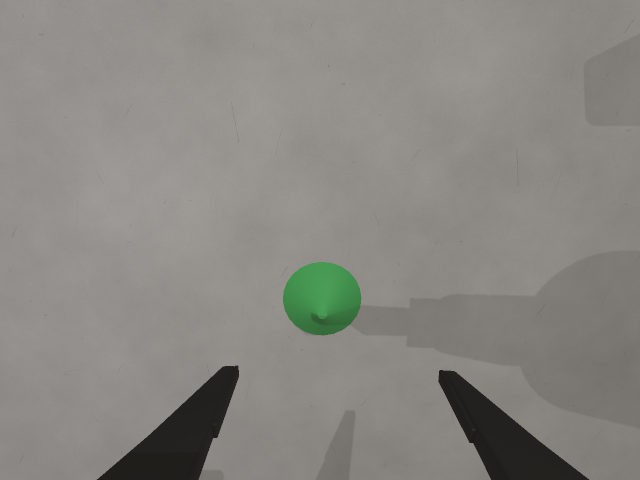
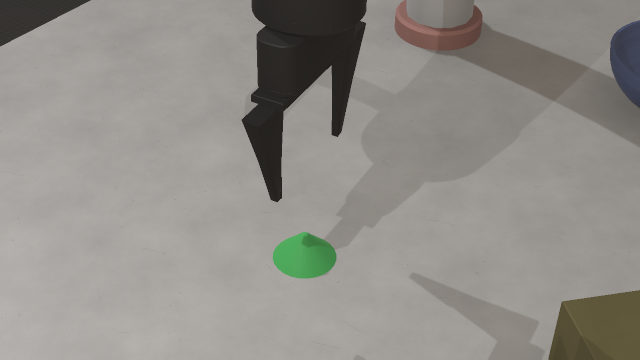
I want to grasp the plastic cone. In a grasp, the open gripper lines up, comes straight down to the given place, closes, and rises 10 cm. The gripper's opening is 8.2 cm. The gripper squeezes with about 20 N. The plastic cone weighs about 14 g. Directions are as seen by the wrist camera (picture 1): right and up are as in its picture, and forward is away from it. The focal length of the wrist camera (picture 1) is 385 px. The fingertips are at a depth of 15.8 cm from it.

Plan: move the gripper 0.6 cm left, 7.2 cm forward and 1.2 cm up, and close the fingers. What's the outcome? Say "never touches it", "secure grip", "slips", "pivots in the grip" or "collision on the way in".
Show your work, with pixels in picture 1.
Open fingertips: (253, 310) and (391, 313)
Their height above the table: 1.0 cm
Way in: clear.
The fingers overlap it by 1.3 cm from their tips.
They meet a corner or a slope.
That's too steep for friction to hold.
Answer: slips
